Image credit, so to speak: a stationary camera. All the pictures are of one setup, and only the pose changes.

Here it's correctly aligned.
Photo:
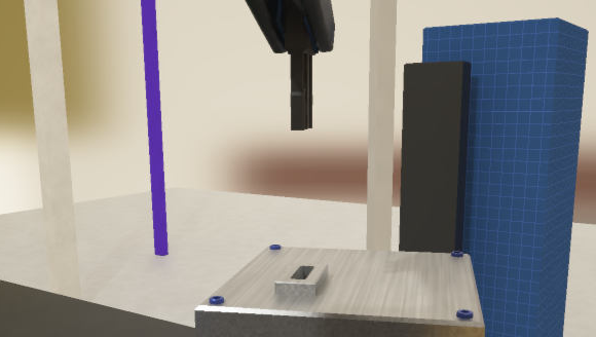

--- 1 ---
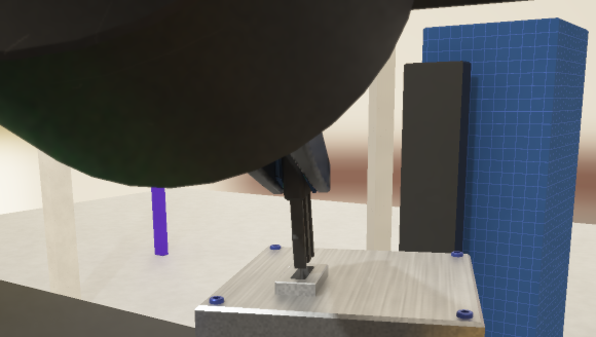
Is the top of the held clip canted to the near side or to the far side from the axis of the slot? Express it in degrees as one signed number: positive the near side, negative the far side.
2.9
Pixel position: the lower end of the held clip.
(304, 262)
